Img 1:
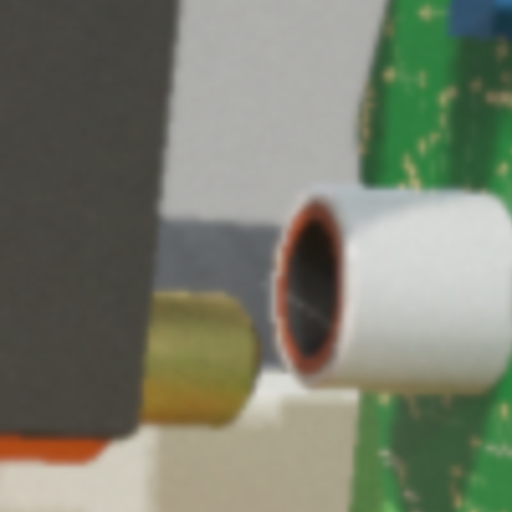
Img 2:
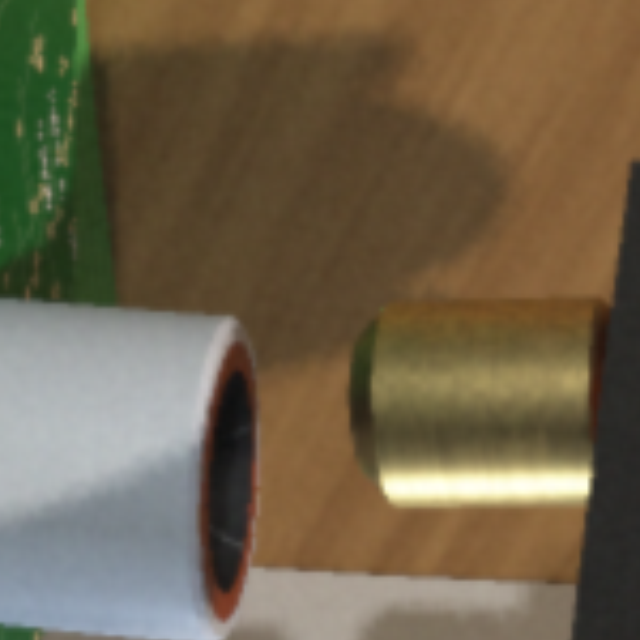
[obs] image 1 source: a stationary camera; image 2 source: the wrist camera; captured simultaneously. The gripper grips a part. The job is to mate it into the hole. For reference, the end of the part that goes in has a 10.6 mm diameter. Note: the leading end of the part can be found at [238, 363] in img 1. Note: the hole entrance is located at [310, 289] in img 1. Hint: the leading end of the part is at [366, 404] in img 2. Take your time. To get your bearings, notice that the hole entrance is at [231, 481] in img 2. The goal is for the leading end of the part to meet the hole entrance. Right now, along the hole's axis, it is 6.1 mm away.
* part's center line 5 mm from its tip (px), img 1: [184, 360]
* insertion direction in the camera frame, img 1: [0.93, -0.04, 0.36]
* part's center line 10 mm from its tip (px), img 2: [556, 401]
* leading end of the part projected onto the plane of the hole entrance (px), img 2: [251, 395]
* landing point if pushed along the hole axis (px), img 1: [307, 365]

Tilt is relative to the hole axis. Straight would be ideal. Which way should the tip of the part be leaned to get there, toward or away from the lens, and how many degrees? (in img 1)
Toward the lens, 7°

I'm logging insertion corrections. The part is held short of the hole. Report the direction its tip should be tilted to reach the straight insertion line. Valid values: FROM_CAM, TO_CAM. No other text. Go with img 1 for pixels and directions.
TO_CAM

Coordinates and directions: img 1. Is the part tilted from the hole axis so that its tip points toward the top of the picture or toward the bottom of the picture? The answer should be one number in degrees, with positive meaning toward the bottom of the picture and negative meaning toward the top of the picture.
+1
